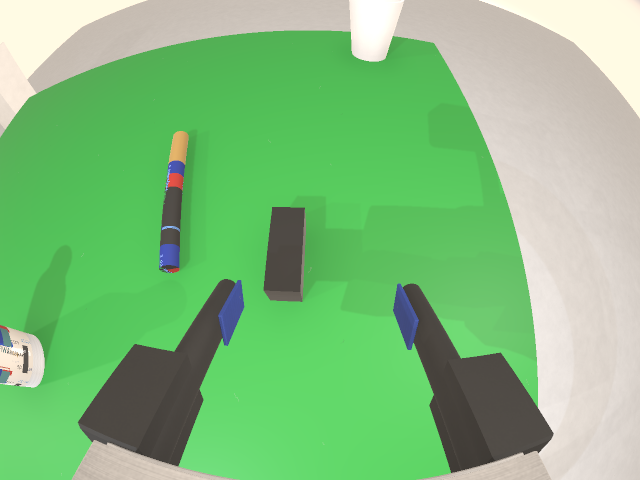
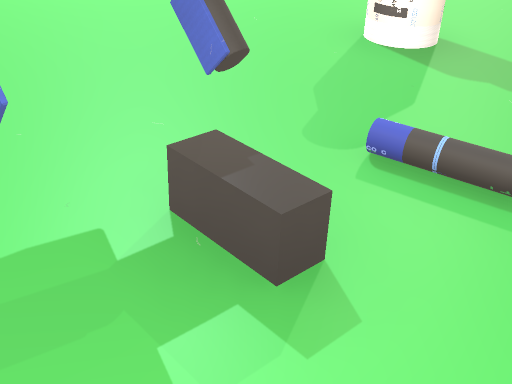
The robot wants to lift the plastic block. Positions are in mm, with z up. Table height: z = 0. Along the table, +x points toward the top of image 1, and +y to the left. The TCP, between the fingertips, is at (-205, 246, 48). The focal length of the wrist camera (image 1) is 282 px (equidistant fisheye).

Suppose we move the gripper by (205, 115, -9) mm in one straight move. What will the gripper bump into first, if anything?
Nothing

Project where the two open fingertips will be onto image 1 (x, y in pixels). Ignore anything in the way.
(170, 90) and (241, 81)

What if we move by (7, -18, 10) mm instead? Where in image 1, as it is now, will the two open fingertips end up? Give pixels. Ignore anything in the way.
(274, 275) and (430, 278)

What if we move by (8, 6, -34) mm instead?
(248, 294) and (372, 298)

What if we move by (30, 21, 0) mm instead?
(213, 240) and (353, 244)

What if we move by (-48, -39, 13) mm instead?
(316, 392) and (481, 379)
